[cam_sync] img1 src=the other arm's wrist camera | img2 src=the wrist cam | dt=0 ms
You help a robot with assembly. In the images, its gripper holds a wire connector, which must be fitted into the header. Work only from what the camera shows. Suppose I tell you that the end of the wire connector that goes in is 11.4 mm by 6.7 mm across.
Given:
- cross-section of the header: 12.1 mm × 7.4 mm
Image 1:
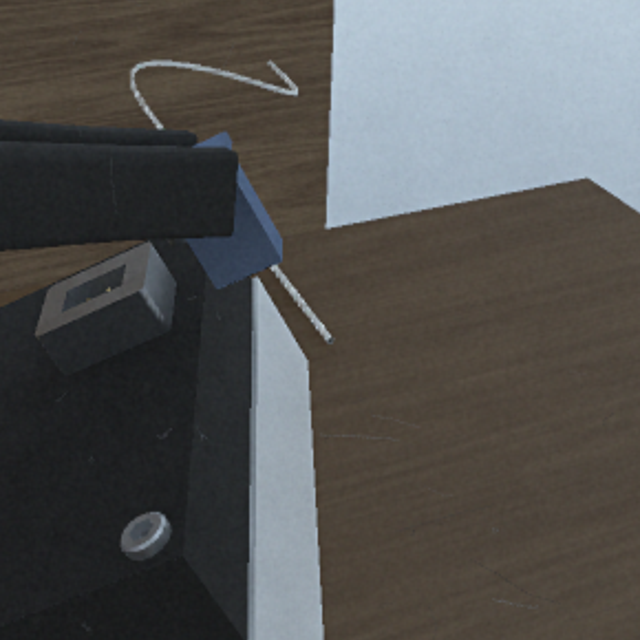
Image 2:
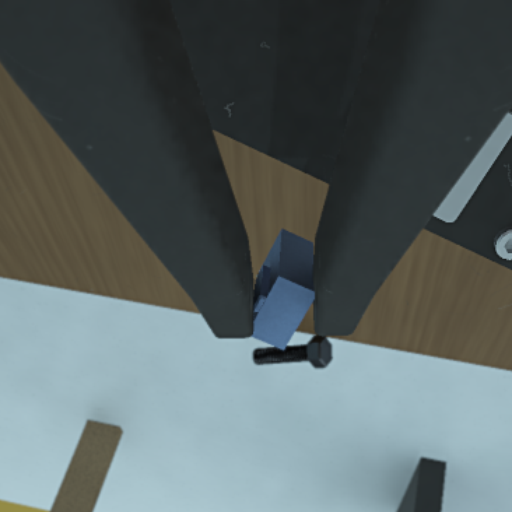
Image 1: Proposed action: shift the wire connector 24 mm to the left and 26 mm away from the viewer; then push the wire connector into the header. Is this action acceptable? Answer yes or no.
Yes. It's already straight, so go ahead.

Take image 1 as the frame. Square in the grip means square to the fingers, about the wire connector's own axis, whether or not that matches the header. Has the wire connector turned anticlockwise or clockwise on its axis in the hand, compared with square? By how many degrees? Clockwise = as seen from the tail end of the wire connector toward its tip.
clockwise, 27°

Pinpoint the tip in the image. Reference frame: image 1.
(250, 265)

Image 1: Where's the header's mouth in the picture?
(93, 288)

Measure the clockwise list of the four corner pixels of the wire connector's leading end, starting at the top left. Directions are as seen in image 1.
(219, 269), (283, 241), (283, 262), (217, 290)

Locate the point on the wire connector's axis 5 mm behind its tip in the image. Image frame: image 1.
(235, 240)

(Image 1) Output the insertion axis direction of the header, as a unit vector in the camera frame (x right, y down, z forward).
[0.46, 0.77, 0.44]

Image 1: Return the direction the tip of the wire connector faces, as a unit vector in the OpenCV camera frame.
[0.46, 0.77, 0.44]

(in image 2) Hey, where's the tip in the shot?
(284, 258)

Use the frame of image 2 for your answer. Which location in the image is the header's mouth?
(445, 154)

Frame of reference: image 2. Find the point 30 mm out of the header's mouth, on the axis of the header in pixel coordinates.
(483, 224)

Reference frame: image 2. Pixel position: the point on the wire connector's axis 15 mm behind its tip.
(282, 297)

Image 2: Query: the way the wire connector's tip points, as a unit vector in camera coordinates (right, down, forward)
[0.02, -0.55, 0.83]

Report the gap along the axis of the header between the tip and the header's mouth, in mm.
0 mm

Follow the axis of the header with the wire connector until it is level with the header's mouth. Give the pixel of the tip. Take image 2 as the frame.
(284, 258)

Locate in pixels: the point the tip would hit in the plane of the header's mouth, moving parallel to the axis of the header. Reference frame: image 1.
(251, 266)

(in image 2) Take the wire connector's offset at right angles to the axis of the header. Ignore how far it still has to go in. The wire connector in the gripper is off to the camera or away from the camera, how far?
Away from the camera, 14 mm.
